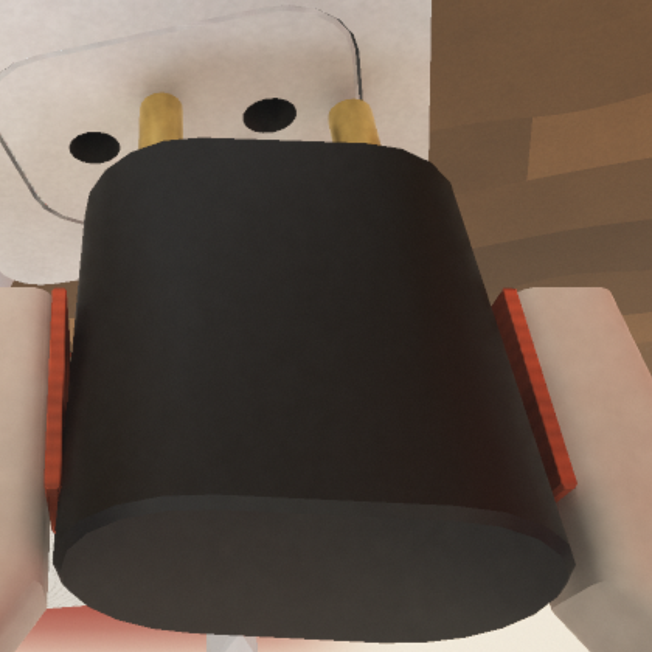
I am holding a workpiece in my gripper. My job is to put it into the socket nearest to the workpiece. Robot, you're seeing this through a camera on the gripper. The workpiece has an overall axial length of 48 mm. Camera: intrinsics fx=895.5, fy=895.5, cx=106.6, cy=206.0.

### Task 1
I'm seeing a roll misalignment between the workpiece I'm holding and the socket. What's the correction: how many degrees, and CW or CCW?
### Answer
16° CCW
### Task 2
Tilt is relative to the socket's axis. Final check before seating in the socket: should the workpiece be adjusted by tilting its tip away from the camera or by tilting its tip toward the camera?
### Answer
It should be adjusted by tilting its tip 11° toward the camera.
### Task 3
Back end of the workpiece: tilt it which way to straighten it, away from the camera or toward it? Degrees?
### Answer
Away from the camera, 11°
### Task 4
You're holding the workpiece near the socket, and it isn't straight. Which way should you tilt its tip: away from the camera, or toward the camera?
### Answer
toward
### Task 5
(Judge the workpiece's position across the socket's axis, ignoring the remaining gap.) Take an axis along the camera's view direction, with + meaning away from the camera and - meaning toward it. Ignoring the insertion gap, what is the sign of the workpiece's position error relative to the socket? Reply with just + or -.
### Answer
-
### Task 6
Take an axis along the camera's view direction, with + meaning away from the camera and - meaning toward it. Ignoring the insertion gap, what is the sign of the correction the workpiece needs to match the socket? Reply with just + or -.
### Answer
+
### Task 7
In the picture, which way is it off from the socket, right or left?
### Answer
right
